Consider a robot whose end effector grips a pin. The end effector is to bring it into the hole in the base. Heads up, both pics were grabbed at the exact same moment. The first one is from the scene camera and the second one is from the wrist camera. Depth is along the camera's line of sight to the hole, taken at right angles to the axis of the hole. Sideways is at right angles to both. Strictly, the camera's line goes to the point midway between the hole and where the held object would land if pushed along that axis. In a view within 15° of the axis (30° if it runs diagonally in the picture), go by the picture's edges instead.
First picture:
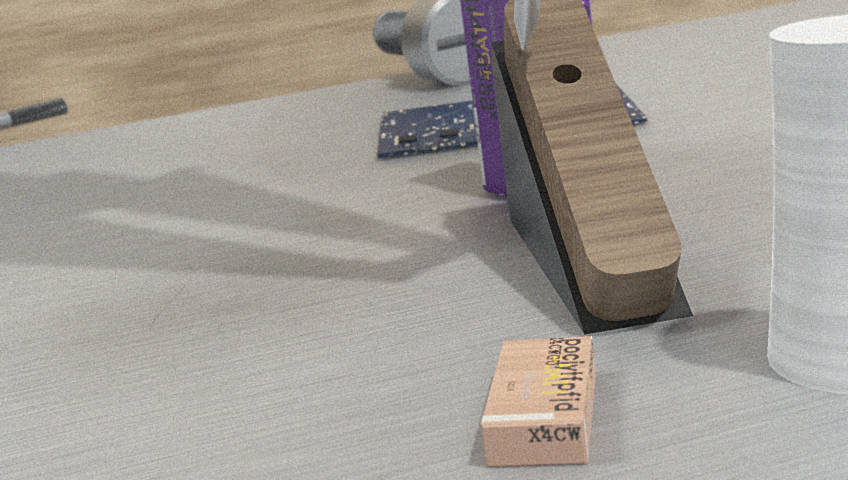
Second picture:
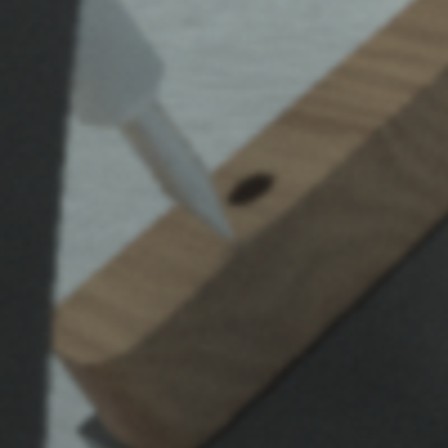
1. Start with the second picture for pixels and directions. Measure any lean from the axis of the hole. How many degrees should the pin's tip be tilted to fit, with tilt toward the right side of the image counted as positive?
-4.5°
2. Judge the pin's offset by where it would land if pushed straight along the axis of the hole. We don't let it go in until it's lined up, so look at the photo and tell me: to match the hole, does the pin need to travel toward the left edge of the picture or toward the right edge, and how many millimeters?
Toward the right edge, 5.0 mm
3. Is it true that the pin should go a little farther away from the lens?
Yes
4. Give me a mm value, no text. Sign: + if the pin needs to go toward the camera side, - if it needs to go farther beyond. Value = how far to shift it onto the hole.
-10.2
